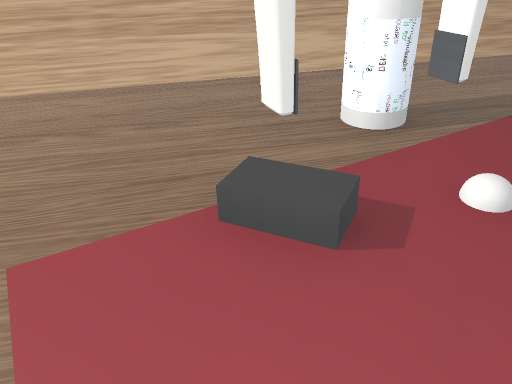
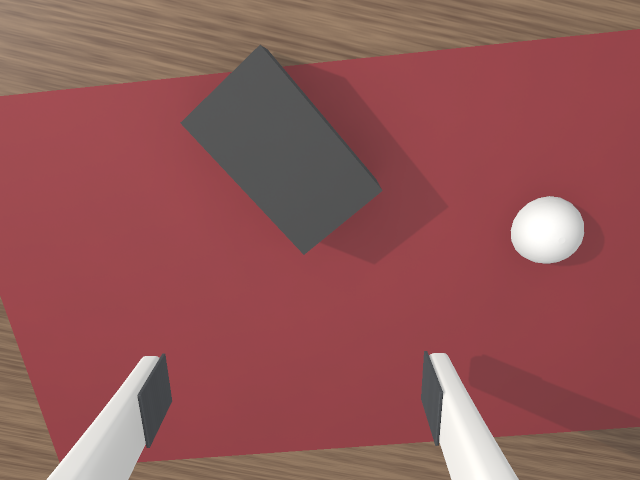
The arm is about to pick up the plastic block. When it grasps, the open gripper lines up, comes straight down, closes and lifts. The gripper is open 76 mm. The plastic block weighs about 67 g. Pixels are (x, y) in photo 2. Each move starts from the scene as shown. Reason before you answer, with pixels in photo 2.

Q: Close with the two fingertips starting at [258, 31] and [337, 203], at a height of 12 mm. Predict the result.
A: Way in: a finger hits the plastic block at [357, 203].
Answer: A finger hits the plastic block on the way in.

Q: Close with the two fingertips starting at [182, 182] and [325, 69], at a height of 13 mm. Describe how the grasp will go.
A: Way in: clear.
The fingers overlap it by 11 mm from their tips.
Width at the pads: 44 mm
Once gripped, the pads press on it about 5° from head-on.
Weight: about 67 g
Center of mass: [285, 153], 17 mm horizontally from the middle of where it's gripped
The pads can hold that.
Answer: It's held firmly, and lifts cleanly.

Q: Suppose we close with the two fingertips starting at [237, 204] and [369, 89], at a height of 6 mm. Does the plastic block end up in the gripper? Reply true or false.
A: Way in: clear.
The fingers overlap it by 18 mm from their tips.
Width at the pads: 42 mm
Once gripped, the pads press on it head-on.
Weight: about 67 g
Center of mass: [285, 153], 3 mm horizontally from the middle of where it's gripped
The pads can hold that.
Answer: true

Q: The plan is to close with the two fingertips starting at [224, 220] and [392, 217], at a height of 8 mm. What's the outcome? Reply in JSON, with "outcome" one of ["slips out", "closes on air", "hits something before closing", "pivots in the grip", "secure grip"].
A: Way in: clear.
The fingers overlap it by 16 mm from their tips.
They meet a corner or a slope.
That's too steep for friction to hold.
Answer: {"outcome": "slips out"}

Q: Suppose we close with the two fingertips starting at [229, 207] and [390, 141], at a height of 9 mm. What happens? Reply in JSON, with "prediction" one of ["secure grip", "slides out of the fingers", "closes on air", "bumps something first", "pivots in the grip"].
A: Way in: clear.
The fingers overlap it by 16 mm from their tips.
Width at the pads: 50 mm
Once gripped, the pads press on it about 10° from head-on.
Weight: about 67 g
Center of mass: [285, 153], 14 mm horizontally from the middle of where it's gripped
The pads can hold that.
Answer: {"prediction": "secure grip"}

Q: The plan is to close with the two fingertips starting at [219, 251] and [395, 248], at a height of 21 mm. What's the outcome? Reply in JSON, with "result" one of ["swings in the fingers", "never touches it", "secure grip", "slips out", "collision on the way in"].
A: Way in: clear.
The fingers overlap it by 3 mm from their tips.
They meet a corner or a slope.
That's too steep for friction to hold.
Answer: {"result": "slips out"}

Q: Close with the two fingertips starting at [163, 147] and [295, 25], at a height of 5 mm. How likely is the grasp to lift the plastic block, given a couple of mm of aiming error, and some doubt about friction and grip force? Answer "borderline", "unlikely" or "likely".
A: Way in: clear.
The fingers overlap it by 19 mm from their tips.
Width at the pads: 42 mm
Once gripped, the pads press on it head-on.
Weight: about 67 g
Center of mass: [285, 153], 34 mm horizontally from the middle of where it's gripped
The pads can hold that.
Answer: likely

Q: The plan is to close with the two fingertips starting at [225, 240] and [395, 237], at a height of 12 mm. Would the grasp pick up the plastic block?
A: Way in: clear.
The fingers overlap it by 12 mm from their tips.
They meet a corner or a slope.
That's too steep for friction to hold.
Answer: No
